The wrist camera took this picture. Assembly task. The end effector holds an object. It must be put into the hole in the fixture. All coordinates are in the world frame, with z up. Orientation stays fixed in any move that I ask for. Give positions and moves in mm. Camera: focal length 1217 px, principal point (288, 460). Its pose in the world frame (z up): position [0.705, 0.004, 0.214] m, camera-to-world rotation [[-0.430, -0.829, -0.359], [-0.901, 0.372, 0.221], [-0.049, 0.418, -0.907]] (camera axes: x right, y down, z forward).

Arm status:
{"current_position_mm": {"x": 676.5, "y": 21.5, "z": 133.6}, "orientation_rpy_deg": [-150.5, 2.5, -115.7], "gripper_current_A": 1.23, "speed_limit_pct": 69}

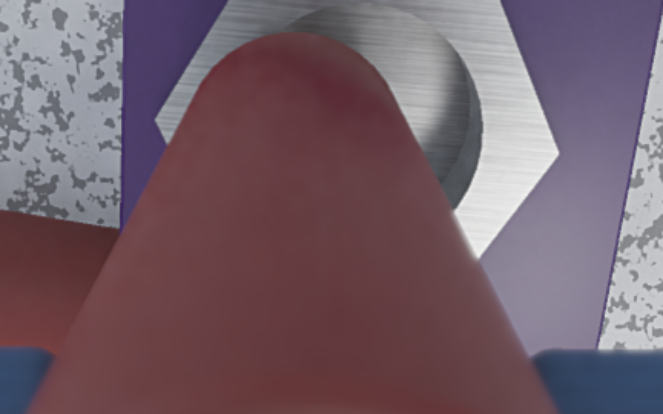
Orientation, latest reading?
[-150.5, 2.5, -115.7]

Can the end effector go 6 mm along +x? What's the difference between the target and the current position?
{"x": 6.0, "y": 0.0, "z": 0.0}

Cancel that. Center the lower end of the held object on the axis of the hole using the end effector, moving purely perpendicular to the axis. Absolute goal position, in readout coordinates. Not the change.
{"x": 673.1, "y": 13.3, "z": 133.6}
